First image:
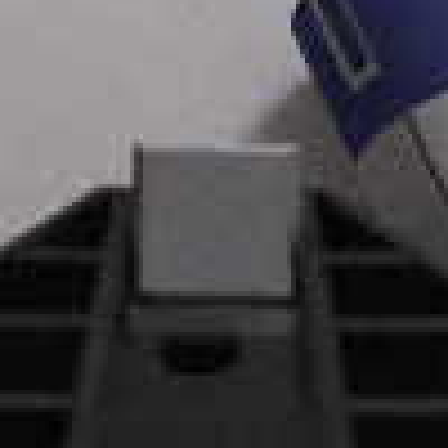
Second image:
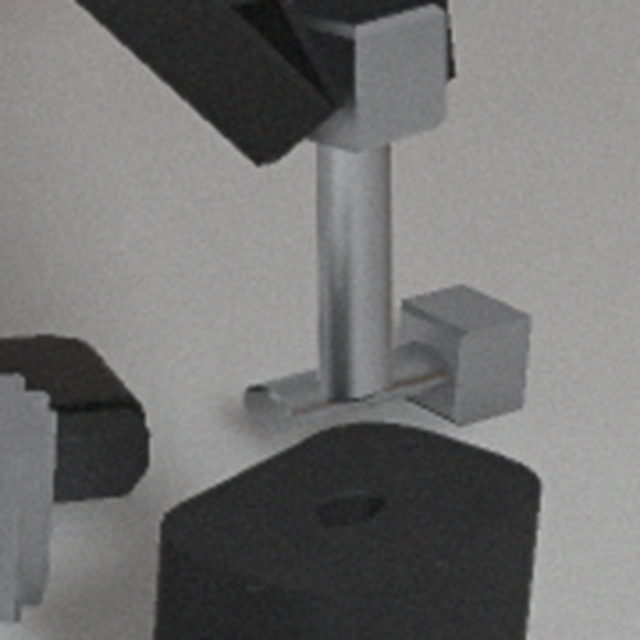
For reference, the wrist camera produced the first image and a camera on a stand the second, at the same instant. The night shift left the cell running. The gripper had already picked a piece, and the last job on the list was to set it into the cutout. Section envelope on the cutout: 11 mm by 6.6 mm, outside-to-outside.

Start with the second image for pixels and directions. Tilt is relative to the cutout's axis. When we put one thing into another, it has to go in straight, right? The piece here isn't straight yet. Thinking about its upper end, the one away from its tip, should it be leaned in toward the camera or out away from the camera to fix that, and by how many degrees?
In toward the camera, 3 degrees.
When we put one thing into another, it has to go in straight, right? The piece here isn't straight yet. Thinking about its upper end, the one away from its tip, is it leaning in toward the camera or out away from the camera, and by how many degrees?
Out away from the camera, 3 degrees.
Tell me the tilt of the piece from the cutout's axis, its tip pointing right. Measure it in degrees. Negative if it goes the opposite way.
5
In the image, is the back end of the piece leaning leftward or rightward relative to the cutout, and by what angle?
Leftward, 5°
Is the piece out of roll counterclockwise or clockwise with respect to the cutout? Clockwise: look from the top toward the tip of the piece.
clockwise
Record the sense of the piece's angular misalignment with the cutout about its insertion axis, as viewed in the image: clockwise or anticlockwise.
clockwise
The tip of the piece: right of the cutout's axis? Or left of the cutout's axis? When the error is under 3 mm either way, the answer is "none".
none
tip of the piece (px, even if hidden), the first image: (200, 321)
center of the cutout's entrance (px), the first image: (199, 351)
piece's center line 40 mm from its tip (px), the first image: (213, 237)
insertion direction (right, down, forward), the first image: [0.01, 0.42, 0.91]
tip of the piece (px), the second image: (356, 392)
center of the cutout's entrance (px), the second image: (348, 508)
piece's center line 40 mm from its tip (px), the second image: (352, 54)
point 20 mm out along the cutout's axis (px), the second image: (361, 349)
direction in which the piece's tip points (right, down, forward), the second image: [0.00, 0.93, 0.36]
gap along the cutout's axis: 14.6 mm
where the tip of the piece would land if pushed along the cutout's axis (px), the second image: (347, 507)
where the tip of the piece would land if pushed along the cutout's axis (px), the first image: (200, 353)
